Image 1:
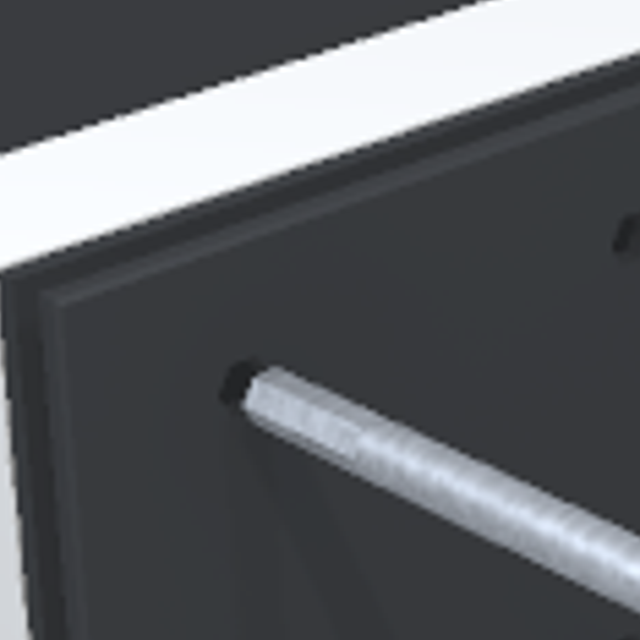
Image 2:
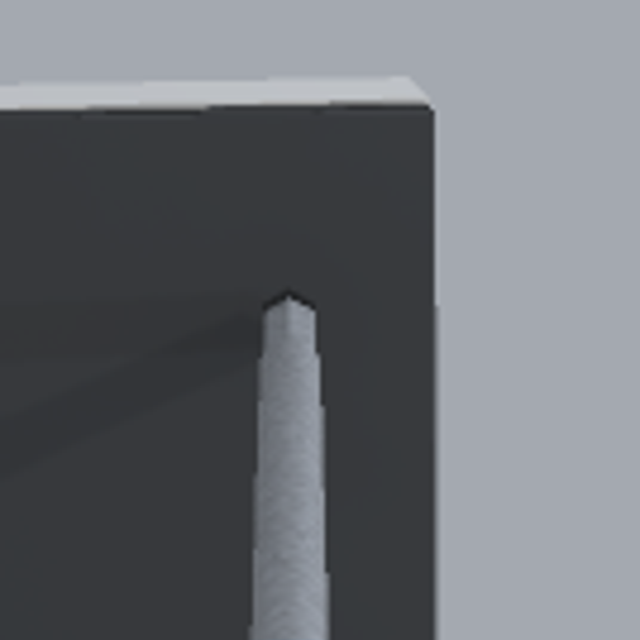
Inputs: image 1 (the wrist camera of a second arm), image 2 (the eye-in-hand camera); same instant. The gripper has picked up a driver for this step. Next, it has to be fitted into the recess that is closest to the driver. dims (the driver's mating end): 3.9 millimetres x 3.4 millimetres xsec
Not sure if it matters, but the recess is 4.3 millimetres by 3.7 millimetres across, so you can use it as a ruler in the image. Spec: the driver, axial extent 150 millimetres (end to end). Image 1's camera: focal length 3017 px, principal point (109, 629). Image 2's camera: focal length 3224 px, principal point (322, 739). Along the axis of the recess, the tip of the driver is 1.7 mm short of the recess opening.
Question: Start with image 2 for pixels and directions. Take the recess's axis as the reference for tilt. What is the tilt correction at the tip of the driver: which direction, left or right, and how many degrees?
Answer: Left, 4°
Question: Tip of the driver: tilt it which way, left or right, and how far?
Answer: 4° to the left
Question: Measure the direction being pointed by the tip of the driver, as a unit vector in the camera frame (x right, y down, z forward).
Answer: [-0.01, -0.39, 0.92]
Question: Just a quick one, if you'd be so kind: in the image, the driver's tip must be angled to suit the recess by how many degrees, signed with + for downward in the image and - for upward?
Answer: +6°
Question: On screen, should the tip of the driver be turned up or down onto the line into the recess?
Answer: down
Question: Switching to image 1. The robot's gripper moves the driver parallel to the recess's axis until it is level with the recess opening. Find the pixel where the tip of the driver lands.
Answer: (246, 386)
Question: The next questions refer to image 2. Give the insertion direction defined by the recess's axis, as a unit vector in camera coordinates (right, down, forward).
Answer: [-0.07, -0.29, 0.95]
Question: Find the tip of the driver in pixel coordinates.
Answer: (290, 325)
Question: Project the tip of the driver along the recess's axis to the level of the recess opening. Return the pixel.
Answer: (288, 321)
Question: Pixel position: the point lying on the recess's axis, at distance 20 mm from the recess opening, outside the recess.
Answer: (308, 370)
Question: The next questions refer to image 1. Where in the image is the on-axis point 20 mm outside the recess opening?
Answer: (451, 489)
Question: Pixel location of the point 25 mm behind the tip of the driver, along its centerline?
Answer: (560, 536)
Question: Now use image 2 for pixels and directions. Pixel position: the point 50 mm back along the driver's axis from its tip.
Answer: (289, 571)
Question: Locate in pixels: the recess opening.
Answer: (288, 319)
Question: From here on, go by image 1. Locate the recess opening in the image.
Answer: (244, 387)
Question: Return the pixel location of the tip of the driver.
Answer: (262, 394)
